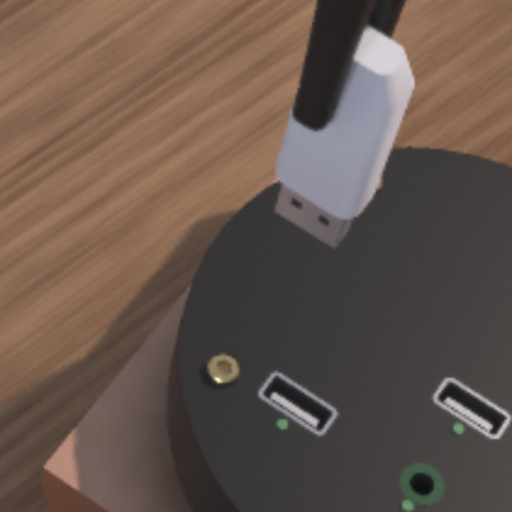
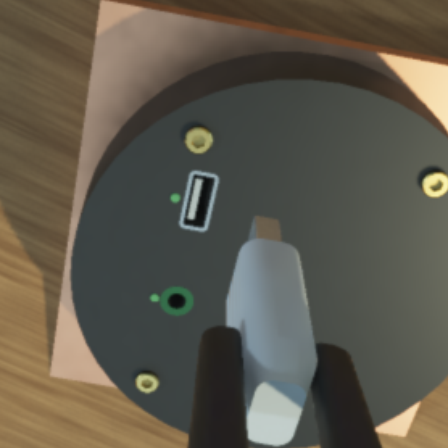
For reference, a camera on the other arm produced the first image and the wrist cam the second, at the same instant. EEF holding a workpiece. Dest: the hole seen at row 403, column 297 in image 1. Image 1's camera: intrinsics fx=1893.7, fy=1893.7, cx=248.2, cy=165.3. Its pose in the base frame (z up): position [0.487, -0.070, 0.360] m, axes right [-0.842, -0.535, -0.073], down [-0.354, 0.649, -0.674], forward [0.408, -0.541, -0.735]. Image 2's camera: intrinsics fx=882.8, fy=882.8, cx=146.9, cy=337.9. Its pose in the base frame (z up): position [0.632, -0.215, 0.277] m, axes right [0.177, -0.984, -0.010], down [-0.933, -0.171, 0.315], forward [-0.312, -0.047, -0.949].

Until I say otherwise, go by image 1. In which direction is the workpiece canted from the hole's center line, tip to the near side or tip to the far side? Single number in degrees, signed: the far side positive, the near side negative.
0
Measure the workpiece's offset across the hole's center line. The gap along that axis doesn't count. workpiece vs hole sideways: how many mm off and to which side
8.3 mm, left
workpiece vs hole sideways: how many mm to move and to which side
8.3 mm, right
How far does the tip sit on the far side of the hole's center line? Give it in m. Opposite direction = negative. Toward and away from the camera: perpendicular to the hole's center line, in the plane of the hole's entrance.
0.0114
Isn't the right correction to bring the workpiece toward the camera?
Yes
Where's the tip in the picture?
x=311, y=221
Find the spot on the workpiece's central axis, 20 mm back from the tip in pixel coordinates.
x=333, y=153
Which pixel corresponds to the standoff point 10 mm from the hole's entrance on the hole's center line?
x=307, y=377
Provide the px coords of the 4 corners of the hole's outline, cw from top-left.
x=276, y=374, x=334, y=412, x=320, y=432, x=261, y=394
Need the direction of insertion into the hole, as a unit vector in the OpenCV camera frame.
[-0.15, 0.56, 0.82]
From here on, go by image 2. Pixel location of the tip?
x=258, y=247
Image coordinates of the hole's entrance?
x=198, y=201
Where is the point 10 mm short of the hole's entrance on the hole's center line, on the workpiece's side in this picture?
x=198, y=221
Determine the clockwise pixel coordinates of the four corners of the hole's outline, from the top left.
x=193, y=173, x=215, y=177, x=204, y=228, x=182, y=224
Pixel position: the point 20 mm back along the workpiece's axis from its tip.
x=264, y=305
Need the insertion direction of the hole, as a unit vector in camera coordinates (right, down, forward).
[0.06, -0.55, 0.83]
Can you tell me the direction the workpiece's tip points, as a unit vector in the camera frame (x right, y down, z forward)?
[0.06, -0.55, 0.83]
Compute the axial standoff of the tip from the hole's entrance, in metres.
0.0390
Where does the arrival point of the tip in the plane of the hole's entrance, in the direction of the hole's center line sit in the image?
x=249, y=162
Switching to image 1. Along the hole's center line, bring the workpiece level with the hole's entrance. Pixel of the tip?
x=273, y=335
